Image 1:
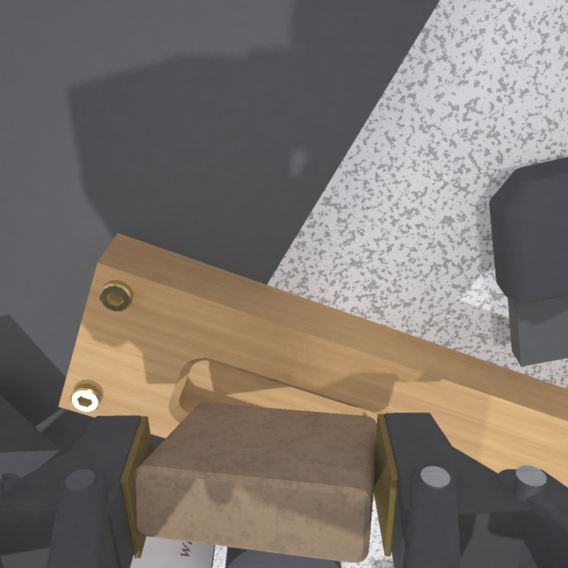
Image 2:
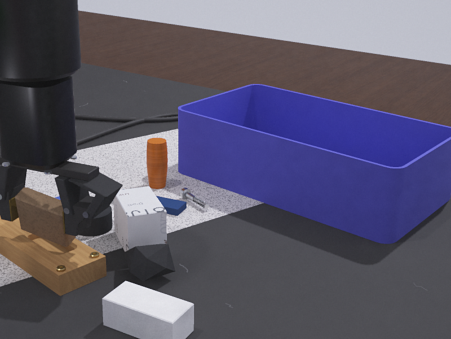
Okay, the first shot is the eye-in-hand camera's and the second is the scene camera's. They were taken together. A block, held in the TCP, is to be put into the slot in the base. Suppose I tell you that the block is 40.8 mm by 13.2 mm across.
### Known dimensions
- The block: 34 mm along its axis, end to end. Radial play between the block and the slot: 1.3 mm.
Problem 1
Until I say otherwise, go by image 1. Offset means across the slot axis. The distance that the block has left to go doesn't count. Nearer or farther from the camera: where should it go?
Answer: nearer
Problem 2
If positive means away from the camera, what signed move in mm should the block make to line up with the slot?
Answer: -1.0 mm
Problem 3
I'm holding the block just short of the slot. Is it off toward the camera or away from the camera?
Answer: It's off away from the camera.
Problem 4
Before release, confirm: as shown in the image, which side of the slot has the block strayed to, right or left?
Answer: Right
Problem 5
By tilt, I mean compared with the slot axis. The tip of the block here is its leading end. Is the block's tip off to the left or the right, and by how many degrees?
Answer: The right, 11°
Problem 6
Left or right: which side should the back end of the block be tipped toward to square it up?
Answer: Right
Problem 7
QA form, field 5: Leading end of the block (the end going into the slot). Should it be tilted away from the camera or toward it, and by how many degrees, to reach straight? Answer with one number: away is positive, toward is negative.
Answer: -18°
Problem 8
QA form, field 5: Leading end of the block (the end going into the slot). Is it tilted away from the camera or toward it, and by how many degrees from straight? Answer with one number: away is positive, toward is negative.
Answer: 18°
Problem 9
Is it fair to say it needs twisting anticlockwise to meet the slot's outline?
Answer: No
